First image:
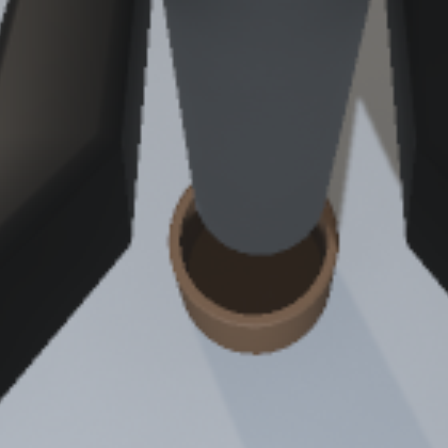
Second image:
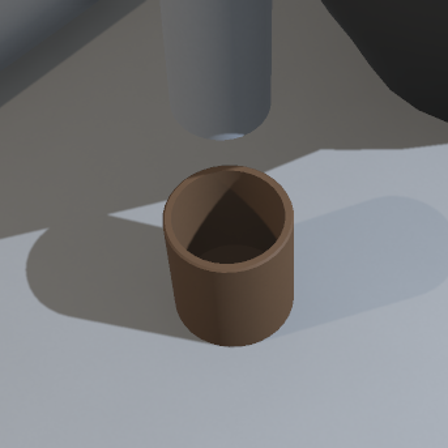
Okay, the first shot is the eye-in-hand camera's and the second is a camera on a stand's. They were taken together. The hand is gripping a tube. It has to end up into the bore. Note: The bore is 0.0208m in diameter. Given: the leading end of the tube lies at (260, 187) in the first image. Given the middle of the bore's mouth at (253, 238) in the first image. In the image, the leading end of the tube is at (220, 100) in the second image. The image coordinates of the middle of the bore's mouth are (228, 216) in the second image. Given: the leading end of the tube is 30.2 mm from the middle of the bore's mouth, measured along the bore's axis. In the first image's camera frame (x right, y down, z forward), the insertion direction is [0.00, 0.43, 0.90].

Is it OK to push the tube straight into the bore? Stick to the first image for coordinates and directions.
Yes. It's lined up and straight, so push it straight in.
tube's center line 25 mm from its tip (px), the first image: (261, 135)
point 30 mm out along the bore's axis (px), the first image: (251, 187)
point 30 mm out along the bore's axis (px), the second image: (219, 106)
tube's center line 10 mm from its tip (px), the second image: (218, 56)
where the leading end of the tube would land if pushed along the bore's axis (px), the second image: (229, 211)
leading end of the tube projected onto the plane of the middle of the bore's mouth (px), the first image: (261, 238)
